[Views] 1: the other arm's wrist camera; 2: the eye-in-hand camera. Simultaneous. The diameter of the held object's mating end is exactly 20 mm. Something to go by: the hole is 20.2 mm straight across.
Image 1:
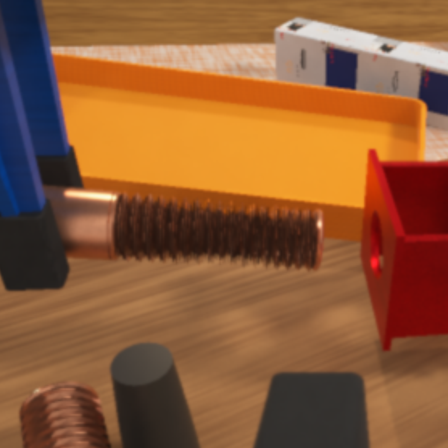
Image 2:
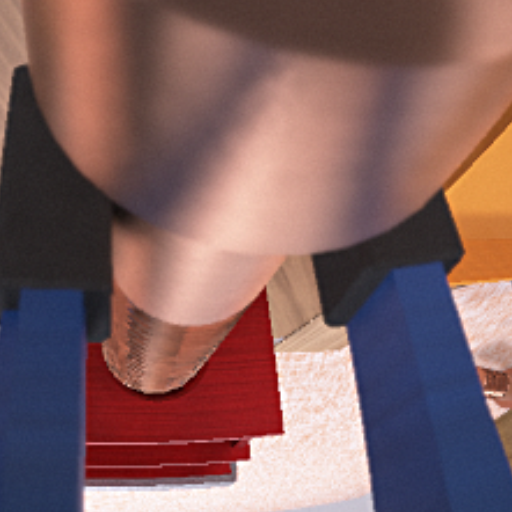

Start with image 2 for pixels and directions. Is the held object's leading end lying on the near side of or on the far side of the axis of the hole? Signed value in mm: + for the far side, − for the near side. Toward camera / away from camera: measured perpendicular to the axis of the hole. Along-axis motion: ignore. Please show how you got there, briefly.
Image 2: tip at (152, 346), hole at (157, 354)
Image 1: tip at (319, 240), hole at (376, 245)
Let g be the gap along the axis, d the offset away from image 2's camera, and s the offset to the right in image 2
s ≈ -1.3 mm
In image 2 it looks 1.4 mm out along the axis: 0.31 g + 0.95 d + 0.01 s = 1.4
In image 1 it looks 17.7 mm out along the axis: 0.98 g + 0.14 d + 0.11 s = 17.7
Solving: g = 18.9 mm, d = -4.7 mm
So: -4.7
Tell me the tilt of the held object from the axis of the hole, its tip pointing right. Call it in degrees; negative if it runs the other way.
-2
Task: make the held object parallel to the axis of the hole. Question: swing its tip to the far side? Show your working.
Tip at (152, 346)
50 mm back along its center line: (183, 266)
If it were straight, that would be at (176, 225)
The difference has a component of 37.6 px to the near side
At about 6.73 px/mm, that's 37.6 / 6.73 = 5.6 mm
Its rear end leans asin(5.6 / 50) = 6° that way, so its tip points to the far side
So: No
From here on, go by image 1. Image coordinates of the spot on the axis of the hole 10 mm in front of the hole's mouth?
(345, 246)
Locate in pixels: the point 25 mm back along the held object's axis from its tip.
(235, 234)
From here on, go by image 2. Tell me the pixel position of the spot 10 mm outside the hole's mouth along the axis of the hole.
(161, 340)
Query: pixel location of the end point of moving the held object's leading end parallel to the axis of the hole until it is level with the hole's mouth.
(147, 372)
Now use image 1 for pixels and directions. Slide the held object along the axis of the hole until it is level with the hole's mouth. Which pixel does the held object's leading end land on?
(378, 238)
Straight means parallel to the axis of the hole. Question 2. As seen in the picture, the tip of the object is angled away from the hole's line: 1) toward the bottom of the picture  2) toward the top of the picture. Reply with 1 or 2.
1
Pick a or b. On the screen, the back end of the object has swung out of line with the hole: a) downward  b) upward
b
